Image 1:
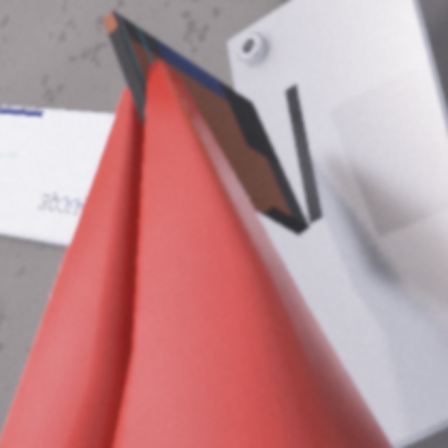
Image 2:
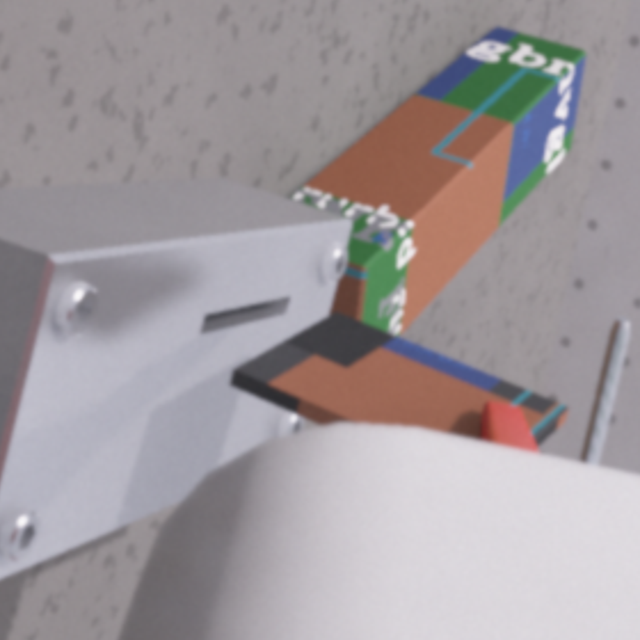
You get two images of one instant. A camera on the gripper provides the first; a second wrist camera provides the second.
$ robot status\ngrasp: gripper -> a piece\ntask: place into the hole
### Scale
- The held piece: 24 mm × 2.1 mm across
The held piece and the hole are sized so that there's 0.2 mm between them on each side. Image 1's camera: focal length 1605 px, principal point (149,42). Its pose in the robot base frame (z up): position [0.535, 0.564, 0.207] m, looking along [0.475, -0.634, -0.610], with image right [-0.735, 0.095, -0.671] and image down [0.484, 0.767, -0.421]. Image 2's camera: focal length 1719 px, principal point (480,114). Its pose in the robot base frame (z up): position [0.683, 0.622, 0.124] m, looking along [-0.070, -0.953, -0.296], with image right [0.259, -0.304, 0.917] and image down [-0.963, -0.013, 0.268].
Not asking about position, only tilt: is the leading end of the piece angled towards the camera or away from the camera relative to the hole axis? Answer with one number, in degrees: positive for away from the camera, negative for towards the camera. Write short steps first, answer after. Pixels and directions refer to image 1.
Leading end at (276,167)
30 mm back along its center line: (141,83)
If it were straight, that would be at (131,80)
The difference has a component of 9.6 px towards the camera
At about 4.79 px/mm, that's 9.6 / 4.79 = 2.0 mm
Its back end leans asin(2.0 / 30) = 4° that way, so its leading end points away from the camera
Final answer: 4
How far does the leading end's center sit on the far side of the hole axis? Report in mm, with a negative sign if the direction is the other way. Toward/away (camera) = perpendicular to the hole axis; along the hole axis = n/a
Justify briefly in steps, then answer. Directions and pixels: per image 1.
Image 1: leading end at (276,167), hole at (303,151)
Image 2: leading end at (284,345), hole at (247,314)
Let g be the gap along the axis, d the offset away from image 1's camera, and s the offset downward in image 1
s ≈ 3.9 mm
In image 1 it looks 2.0 mm out along the axis: 0.72 g + 0.7 d - 0.01 s = 2.0
In image 2 it looks 2.1 mm across the axis (down is positive): -0.78 d - 0.62 s = 2.1
Solving: g = 8.5 mm, d = -5.8 mm
Final answer: -5.8
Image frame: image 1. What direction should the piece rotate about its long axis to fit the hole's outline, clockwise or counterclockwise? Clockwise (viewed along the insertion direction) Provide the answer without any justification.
clockwise
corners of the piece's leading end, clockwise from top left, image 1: (243,111), (254,102), (311,228), (299,236)
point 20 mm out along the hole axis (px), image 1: (214,96)
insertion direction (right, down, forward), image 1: [0.67, 0.42, 0.61]
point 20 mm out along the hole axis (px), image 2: (394,365)
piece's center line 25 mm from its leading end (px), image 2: (473,426)
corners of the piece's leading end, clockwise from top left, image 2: (232,368), (335,310), (331,325), (228,385)
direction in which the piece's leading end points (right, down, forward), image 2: [-0.89, -0.32, 0.34]
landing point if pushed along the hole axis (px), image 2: (221,323)
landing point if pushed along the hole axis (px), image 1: (313,189)
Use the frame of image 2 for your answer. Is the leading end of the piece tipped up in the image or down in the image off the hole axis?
up
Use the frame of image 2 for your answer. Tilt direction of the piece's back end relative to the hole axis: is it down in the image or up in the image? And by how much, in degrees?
down, 3°
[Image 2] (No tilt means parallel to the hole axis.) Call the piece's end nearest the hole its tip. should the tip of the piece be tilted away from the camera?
no
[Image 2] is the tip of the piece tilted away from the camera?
yes
